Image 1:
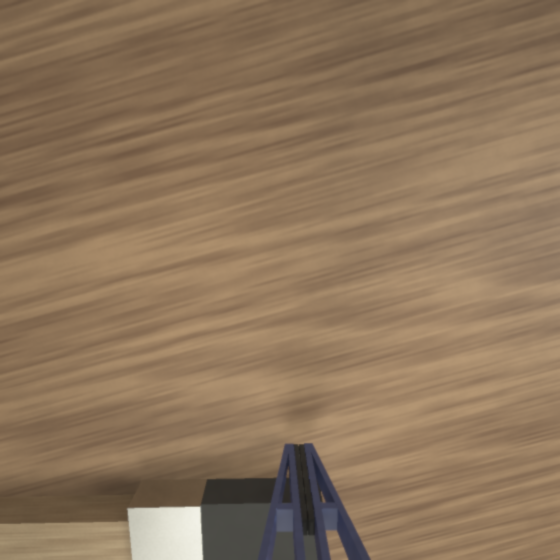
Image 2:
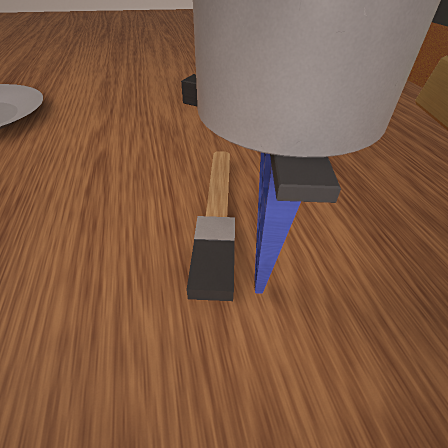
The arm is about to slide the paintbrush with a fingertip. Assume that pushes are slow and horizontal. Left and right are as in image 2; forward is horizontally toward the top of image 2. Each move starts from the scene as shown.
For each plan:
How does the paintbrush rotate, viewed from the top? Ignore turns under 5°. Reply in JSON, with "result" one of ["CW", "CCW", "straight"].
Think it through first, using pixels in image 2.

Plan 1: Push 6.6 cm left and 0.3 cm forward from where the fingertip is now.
Center of mass: [216, 217]
Path: [258, 286] to [163, 282]
Looking along the push, its line passes 6.9 cm left of the center of mass.
Pushing on the left turns it clockwise.
Answer: {"result": "CW"}

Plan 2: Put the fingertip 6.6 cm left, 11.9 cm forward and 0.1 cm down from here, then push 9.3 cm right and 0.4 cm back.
Center of mass: [216, 217]
Path: [181, 184] to [276, 187]
Looking along the push, its line passes 4.7 cm left of the center of mass.
Pushing on the left turns it clockwise.
Answer: {"result": "CW"}
